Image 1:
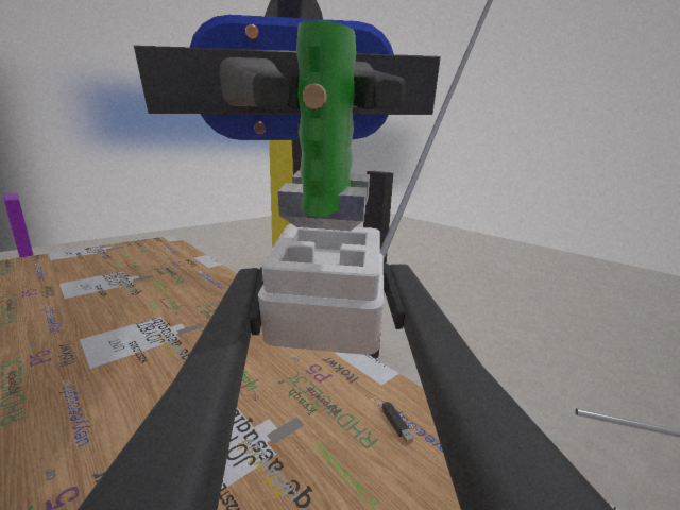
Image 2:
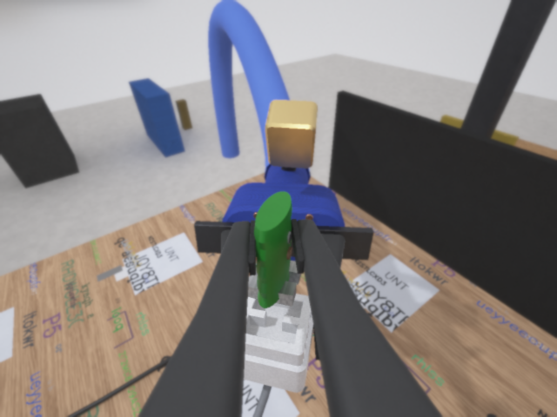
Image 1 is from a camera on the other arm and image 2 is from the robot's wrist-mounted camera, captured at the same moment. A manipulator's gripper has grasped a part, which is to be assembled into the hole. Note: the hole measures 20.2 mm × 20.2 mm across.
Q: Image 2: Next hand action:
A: Move the part 4.9 mm toward the camera. Then guide it straight in.

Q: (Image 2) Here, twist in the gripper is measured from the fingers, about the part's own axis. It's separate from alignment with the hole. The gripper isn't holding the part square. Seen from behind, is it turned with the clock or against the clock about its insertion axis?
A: It's turned with the clock.

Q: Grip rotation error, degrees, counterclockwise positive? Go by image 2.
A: -18°

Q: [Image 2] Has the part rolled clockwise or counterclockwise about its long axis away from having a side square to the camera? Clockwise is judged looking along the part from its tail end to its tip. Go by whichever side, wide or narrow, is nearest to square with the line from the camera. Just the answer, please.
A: Clockwise

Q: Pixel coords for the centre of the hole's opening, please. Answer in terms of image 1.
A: [327, 245]

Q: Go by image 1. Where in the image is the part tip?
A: [327, 219]

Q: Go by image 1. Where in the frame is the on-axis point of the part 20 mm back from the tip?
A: [328, 132]

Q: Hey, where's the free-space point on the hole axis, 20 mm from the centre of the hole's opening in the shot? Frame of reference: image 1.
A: [327, 170]

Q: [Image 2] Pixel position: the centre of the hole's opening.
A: [274, 315]

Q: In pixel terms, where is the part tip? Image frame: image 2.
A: [275, 290]

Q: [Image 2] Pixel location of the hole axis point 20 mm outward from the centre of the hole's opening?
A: [273, 280]

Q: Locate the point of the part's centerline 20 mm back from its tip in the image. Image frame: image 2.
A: [274, 252]

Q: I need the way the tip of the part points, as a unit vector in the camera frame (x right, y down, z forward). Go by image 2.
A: [0.00, 0.86, 0.51]

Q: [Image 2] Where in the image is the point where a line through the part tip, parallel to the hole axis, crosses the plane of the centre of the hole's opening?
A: [275, 306]

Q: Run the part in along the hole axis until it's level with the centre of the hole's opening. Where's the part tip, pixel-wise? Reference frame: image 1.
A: [327, 253]
